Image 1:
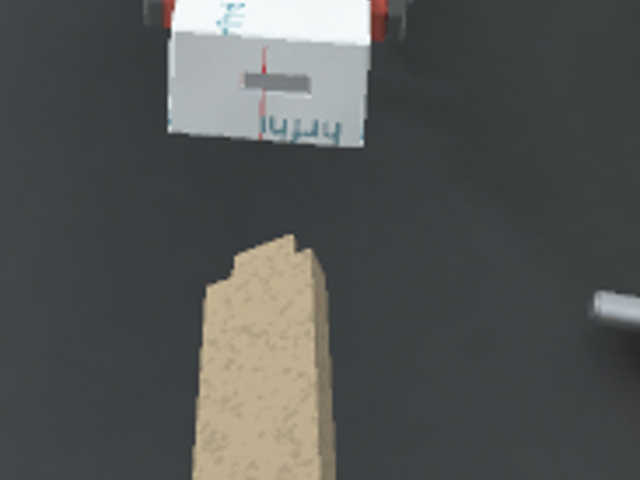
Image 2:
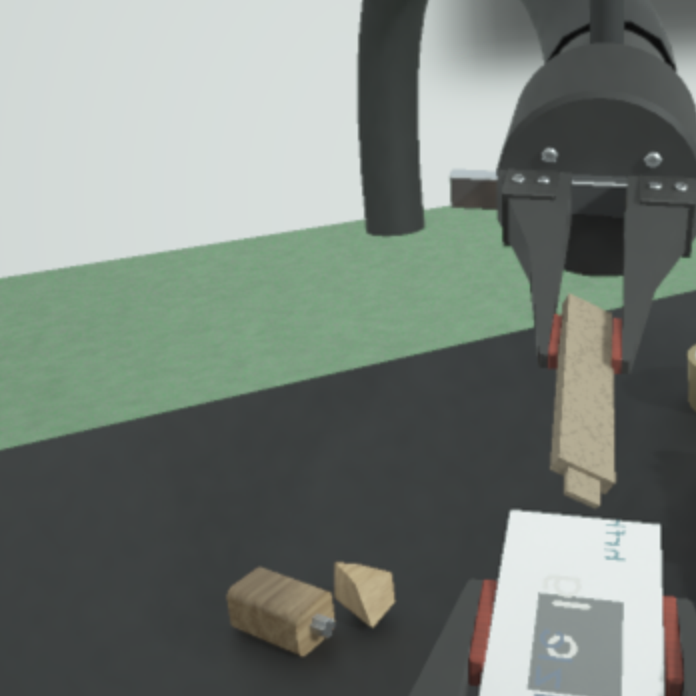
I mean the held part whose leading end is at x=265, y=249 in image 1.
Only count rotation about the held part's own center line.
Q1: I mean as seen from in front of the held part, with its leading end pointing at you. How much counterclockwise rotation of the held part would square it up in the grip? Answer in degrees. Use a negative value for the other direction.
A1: 27

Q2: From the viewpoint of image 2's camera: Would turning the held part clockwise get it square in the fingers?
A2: no
